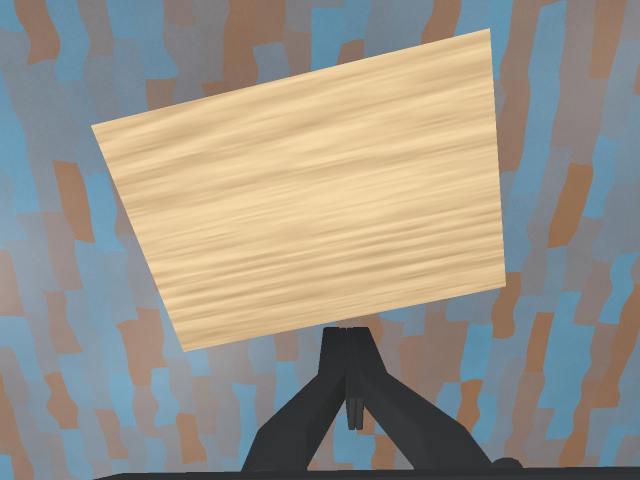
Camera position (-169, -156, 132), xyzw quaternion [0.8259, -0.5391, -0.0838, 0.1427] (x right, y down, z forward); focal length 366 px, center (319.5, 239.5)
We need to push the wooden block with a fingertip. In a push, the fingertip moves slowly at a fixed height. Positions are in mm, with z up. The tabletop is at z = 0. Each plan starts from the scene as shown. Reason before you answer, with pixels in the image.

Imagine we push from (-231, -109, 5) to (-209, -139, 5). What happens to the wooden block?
Center of mass: (315, 193)
Path: (126, 223) to (224, 201)
Looking along the push, its line passes 1 mm left of the center of mass.
That leaves almost no lever to turn it.
Answer: It slides along with almost no turn.

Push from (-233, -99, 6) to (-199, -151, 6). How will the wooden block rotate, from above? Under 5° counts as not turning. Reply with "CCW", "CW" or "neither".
Center of mass: (315, 193)
Path: (95, 217) to (267, 189)
The line of the push goes through the center of mass.
That leaves almost no lever to turn it.
Answer: neither

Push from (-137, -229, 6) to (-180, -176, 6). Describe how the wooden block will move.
Center of mass: (315, 193)
Path: (556, 114) to (356, 168)
Looking along the push, its line passes 1 mm right of the center of mass.
That leaves almost no lever to turn it.
Answer: It slides along with almost no turn.

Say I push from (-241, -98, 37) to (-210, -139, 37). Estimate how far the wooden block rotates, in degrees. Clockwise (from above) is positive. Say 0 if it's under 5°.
Center of mass: (315, 193)
Path: (22, 271) to (197, 232)
Looking along the push, its line passes 1 mm right of the center of mass.
That leaves almost no lever to turn it.
Answer: 0
